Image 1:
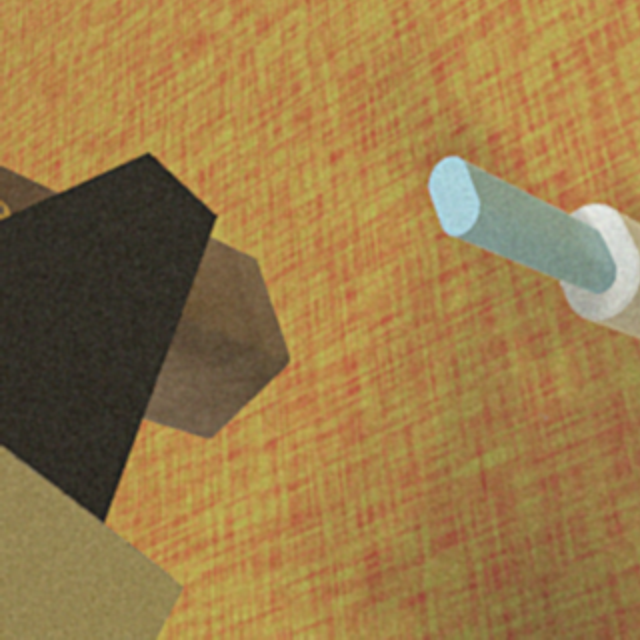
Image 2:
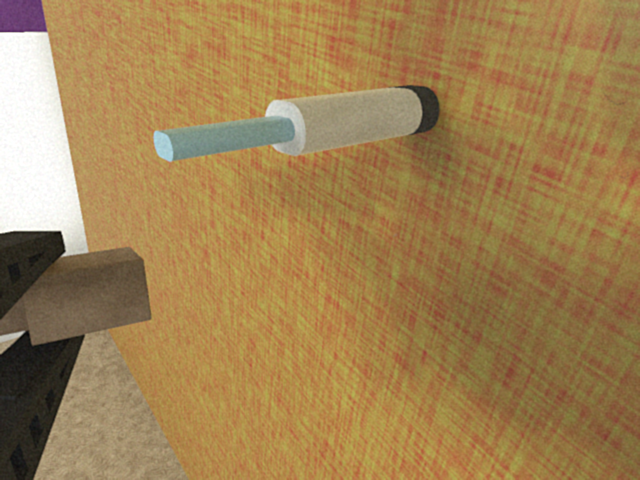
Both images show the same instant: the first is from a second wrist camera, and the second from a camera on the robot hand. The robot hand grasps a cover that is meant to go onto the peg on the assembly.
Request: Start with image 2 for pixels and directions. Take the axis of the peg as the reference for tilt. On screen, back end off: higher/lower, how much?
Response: Higher, 6.0°
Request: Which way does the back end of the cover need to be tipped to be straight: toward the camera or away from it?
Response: The back end needs to be tipped toward the camera.
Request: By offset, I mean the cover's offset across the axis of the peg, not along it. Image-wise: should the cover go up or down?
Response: Up
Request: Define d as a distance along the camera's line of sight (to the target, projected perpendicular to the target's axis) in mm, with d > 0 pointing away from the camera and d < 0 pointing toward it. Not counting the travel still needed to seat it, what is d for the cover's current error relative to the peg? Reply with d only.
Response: 2.3
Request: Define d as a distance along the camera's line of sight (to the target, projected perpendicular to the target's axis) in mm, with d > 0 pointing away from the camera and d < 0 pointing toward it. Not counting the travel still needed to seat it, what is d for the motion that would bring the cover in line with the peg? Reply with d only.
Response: -2.3
